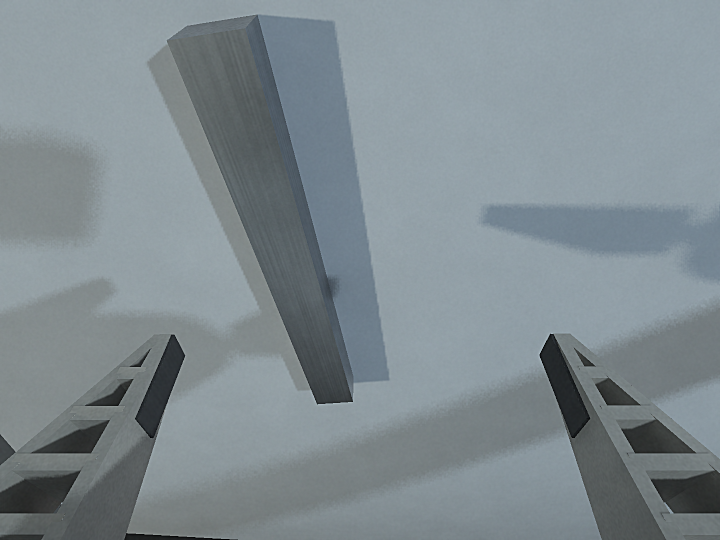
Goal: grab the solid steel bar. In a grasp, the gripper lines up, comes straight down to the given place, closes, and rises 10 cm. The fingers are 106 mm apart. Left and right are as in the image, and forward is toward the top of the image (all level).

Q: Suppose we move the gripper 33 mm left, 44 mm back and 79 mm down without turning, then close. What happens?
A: It's held firmly, and lifts cleanly.

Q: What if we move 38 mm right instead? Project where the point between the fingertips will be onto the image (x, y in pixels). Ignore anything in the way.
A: (493, 344)

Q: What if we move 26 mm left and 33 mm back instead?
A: (287, 402)

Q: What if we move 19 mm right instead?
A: (426, 344)

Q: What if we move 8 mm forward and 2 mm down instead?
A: (361, 323)

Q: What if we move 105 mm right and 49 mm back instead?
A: (640, 424)

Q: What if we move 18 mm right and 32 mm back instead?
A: (414, 401)

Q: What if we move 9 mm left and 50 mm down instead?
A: (337, 237)

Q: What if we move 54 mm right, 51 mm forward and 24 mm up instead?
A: (704, 277)
